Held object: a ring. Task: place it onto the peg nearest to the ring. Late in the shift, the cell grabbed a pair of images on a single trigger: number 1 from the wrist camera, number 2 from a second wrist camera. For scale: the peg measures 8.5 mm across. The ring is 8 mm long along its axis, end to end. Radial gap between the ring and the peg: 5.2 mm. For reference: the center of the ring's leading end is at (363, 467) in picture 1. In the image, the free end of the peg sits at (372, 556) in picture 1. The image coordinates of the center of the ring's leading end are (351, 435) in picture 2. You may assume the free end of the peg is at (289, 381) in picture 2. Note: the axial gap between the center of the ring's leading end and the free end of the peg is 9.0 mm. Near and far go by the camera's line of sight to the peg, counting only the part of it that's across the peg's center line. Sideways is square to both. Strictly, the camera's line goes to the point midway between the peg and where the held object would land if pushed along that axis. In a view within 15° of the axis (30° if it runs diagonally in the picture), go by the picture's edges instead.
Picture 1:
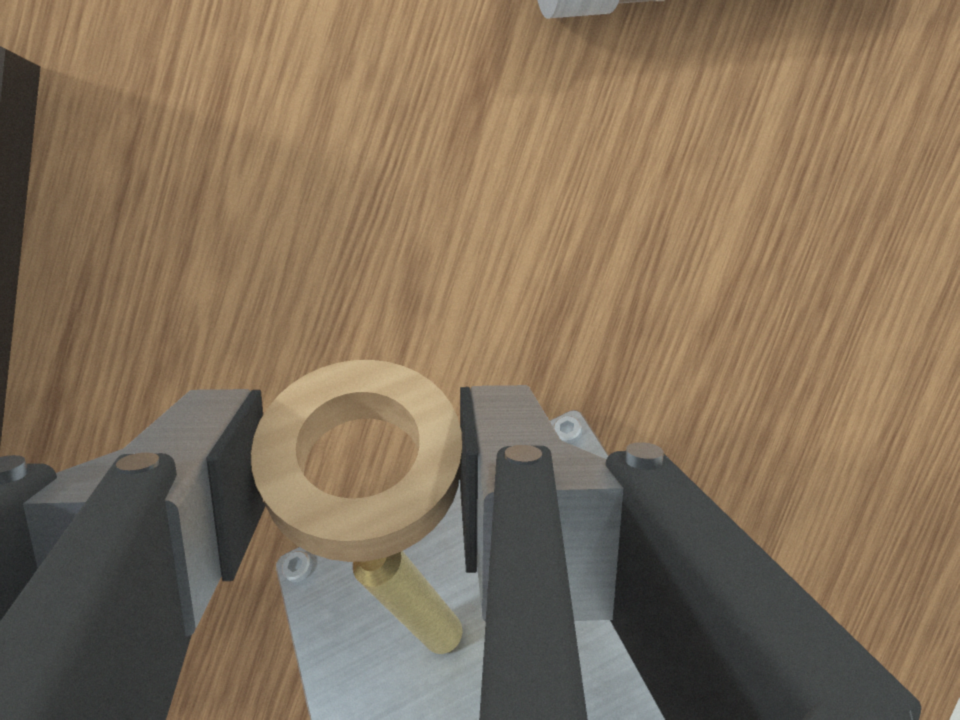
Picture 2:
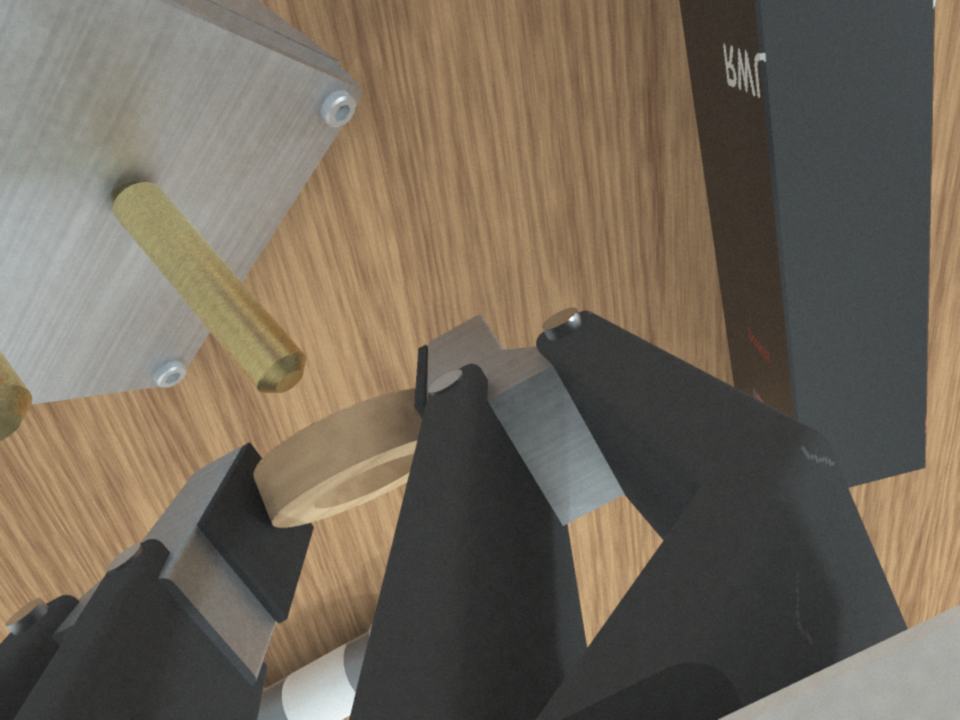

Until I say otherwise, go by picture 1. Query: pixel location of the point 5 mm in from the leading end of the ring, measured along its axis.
(360, 452)
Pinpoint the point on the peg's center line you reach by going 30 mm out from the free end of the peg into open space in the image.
(292, 469)
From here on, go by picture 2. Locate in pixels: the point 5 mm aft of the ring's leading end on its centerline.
(364, 463)
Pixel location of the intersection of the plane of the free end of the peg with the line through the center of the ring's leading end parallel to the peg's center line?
(317, 395)
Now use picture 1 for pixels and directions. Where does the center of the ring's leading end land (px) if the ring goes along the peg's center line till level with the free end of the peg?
(381, 492)
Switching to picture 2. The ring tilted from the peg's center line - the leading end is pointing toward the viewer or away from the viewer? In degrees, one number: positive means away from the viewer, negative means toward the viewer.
-2.7
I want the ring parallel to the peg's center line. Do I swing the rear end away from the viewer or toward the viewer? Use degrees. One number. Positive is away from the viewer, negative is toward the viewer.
-2.7
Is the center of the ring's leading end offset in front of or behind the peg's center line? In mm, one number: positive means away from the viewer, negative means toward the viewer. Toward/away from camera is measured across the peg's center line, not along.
11.4
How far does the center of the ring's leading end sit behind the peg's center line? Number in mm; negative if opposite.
11.4
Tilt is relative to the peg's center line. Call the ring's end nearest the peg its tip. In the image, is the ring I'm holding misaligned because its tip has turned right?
Yes
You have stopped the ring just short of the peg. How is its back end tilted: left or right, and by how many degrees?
Left, 15.8°
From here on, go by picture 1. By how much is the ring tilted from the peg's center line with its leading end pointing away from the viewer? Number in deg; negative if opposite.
10.9
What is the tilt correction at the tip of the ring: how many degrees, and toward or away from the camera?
10.9° toward the camera
